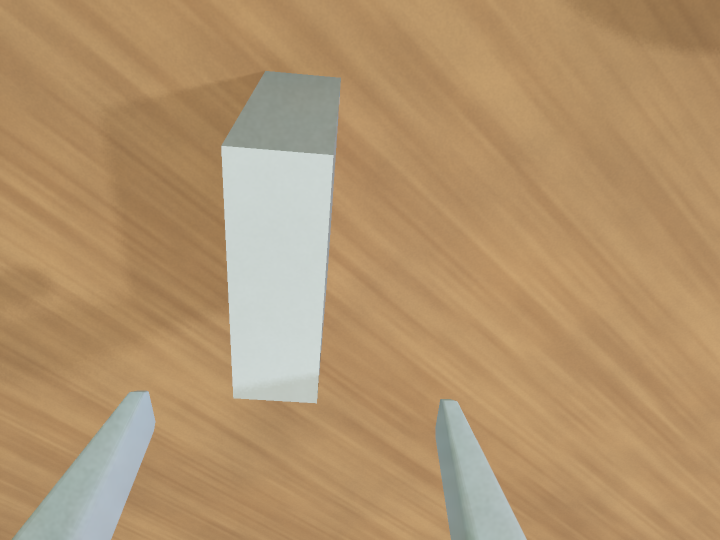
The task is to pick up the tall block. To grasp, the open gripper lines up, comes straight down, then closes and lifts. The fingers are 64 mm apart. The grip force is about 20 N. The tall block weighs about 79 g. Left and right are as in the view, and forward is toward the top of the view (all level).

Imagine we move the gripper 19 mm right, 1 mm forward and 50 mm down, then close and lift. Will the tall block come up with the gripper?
No

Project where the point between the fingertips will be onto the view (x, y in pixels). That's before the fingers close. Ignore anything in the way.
(373, 281)

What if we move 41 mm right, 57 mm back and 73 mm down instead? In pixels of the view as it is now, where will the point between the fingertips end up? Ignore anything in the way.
(428, 372)

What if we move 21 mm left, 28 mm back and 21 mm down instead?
(235, 422)
